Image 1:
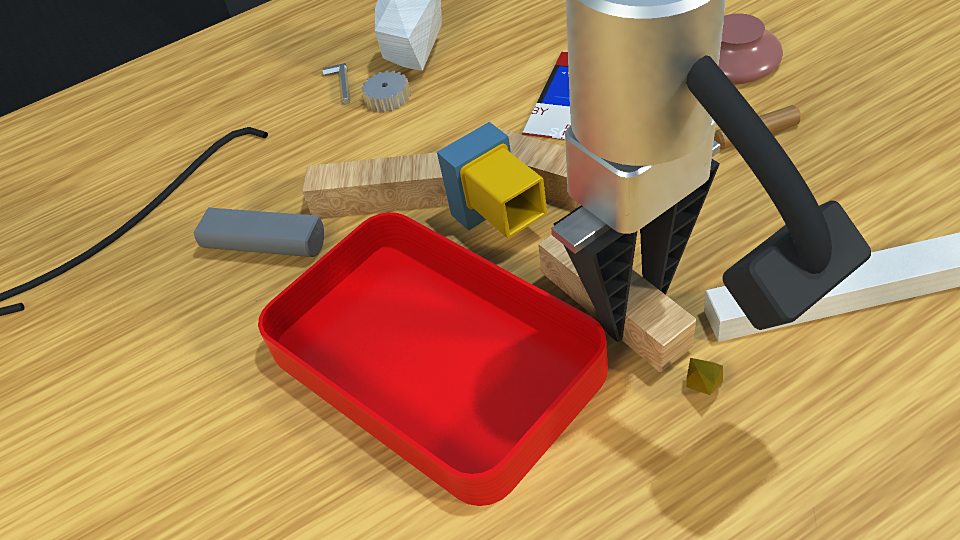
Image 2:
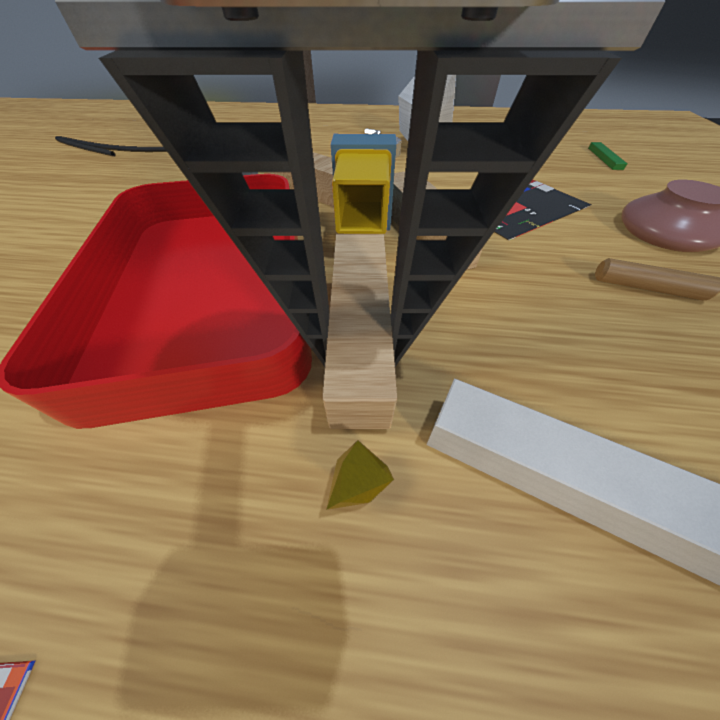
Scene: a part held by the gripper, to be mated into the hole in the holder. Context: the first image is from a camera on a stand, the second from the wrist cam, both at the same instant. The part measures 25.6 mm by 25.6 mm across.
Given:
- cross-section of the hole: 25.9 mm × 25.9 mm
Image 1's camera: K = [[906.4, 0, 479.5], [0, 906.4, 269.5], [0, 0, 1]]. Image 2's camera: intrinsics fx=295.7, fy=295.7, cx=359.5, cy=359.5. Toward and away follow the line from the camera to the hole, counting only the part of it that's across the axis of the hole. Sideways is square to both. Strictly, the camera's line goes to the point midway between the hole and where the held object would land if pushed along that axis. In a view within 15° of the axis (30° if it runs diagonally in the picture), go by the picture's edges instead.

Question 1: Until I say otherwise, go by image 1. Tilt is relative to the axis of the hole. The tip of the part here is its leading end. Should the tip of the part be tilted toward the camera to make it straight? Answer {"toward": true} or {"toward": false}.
{"toward": false}

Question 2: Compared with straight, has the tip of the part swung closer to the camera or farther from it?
closer

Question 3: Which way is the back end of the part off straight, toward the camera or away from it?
Away from the camera, by 3°.

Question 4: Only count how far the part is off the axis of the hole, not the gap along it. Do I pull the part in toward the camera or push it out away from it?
Pull it in toward the camera, 11.9 mm.

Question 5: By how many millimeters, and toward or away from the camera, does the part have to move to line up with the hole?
11.9 mm toward the camera.

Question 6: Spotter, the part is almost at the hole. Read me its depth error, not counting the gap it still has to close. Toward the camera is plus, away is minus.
-11.9 mm

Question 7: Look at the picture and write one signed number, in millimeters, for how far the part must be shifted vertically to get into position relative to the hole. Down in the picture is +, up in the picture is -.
-5.8 mm
